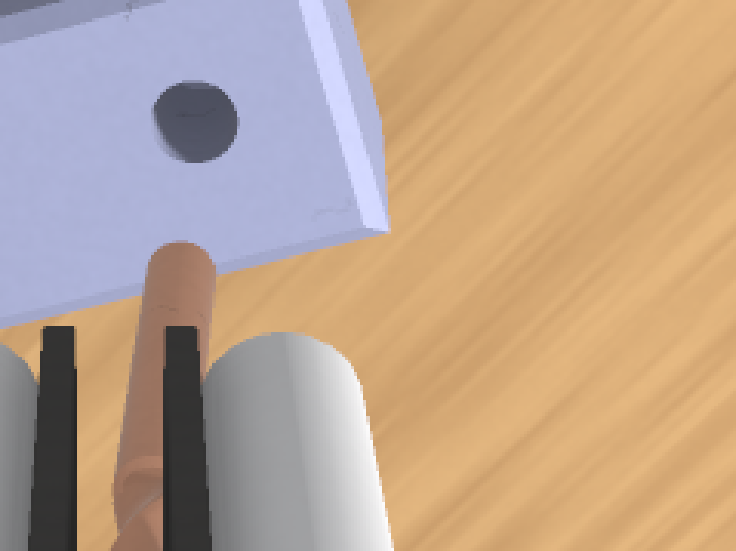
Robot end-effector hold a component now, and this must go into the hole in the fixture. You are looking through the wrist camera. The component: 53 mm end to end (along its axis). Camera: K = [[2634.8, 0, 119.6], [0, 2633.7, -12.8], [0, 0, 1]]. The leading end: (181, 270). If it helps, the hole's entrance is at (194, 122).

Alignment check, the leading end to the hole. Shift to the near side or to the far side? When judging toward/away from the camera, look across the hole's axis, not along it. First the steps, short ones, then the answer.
Leading end at (181, 270), hole at (194, 122)
Gap along the axis ≈ 16.0 mm
Pushed straight in, it lands at (193, 164)
Its miss has a component of 41.4 px to the far side
Scale that way ≈ 15.48 px/mm
Offset = 41.4 / 15.48 = 2.7 mm
Answer: Near side
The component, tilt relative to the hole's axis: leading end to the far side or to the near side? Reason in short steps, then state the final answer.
Leading end at (181, 270)
20 mm back along its center line: (158, 455)
If it were straight, that would be at (162, 440)
The difference has a component of 16.2 px to the far side
At about 18.9 px/mm, that's 16.2 / 18.9 = 0.9 mm
Its back end leans asin(0.9 / 20) = 3° that way, so its leading end points to the near side
Answer: Near side
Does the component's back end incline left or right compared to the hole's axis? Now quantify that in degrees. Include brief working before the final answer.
Leading end at (181, 270)
20 mm back along its center line: (158, 455)
If it were straight, that would be at (162, 440)
The difference has a component of 2.6 px left
At about 21.04 px/mm, that's 2.6 / 21.04 = 0.1 mm
Its back end leans asin(0.1 / 20) = 0° that way
Answer: 0 degrees
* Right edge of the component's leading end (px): (216, 274)
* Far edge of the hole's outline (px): (189, 163)
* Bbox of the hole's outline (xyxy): [150, 81, 238, 163]
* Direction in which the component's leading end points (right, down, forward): [0.08, -0.34, 0.94]
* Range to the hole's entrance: 15.9 cm
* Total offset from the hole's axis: 2.7 mm
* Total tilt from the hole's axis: 2 degrees
